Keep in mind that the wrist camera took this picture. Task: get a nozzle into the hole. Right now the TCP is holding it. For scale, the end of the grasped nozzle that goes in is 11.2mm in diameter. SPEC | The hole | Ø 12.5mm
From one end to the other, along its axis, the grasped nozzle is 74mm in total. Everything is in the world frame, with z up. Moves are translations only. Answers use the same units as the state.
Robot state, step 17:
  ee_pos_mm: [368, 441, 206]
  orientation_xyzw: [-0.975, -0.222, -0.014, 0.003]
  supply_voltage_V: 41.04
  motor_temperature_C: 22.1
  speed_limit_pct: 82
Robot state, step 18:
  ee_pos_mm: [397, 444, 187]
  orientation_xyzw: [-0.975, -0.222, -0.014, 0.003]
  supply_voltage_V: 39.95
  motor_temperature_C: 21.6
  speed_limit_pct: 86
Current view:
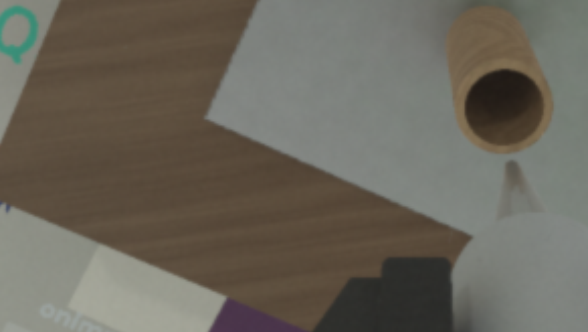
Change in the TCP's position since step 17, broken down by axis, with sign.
[29, 3, -19]
